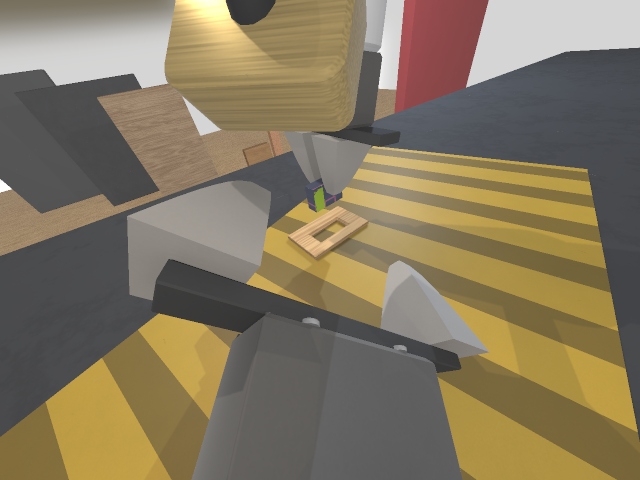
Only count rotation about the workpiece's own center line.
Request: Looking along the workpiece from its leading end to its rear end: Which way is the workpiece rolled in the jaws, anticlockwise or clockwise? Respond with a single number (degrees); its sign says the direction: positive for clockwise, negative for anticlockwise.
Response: 0

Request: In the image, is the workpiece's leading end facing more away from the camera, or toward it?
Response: Away

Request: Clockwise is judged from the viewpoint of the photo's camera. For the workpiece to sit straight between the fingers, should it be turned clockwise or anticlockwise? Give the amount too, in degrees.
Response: 0°
